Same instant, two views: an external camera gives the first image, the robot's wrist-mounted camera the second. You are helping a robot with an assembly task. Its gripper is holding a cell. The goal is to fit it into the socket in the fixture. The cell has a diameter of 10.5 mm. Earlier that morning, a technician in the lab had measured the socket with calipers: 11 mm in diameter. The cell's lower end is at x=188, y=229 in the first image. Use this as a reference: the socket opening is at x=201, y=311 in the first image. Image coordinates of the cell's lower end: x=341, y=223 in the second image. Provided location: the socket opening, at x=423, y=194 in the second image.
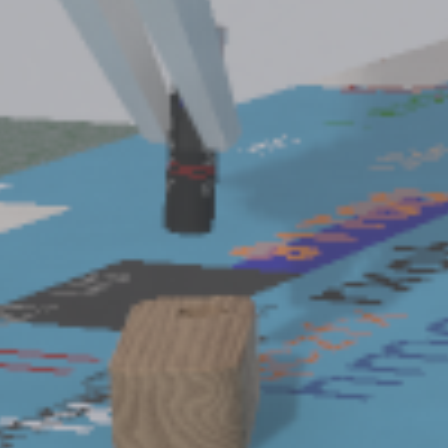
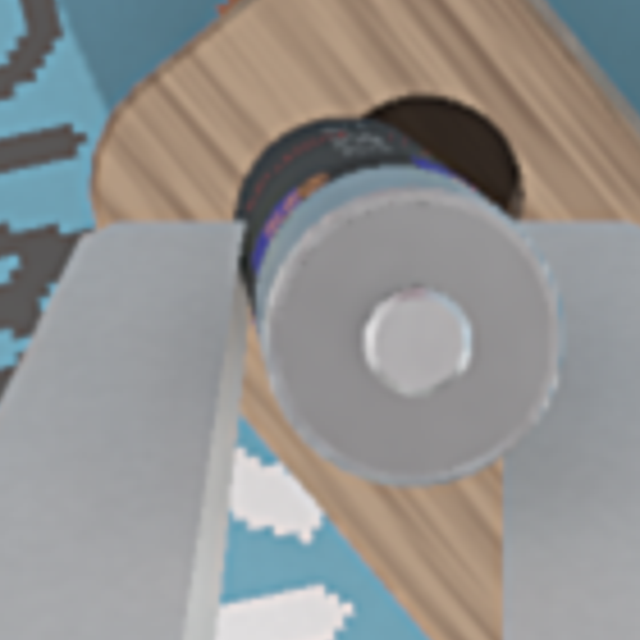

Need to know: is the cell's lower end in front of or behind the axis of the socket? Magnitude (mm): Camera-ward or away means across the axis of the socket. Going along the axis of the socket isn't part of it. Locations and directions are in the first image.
3.1 mm behind
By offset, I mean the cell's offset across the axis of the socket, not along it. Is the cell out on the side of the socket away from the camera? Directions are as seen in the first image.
Yes
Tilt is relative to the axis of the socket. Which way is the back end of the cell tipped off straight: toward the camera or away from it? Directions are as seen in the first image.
The back end is tipped toward the camera.
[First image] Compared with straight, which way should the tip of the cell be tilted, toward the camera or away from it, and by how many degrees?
Toward the camera, 2°
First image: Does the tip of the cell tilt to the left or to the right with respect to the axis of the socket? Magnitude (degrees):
7° left
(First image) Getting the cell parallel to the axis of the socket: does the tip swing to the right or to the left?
right
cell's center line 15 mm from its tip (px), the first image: x=192, y=161
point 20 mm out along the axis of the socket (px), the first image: x=196, y=219
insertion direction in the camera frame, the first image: [0.02, 0.97, 0.23]
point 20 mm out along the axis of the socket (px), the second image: x=412, y=249
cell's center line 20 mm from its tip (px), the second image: x=369, y=265
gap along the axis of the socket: 17.2 mm
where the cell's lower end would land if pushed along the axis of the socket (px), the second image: x=358, y=178
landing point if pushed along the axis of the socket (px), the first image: x=192, y=308
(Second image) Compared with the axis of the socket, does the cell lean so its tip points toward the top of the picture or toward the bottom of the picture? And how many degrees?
3° down
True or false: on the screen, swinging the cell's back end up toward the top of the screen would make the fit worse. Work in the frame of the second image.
True
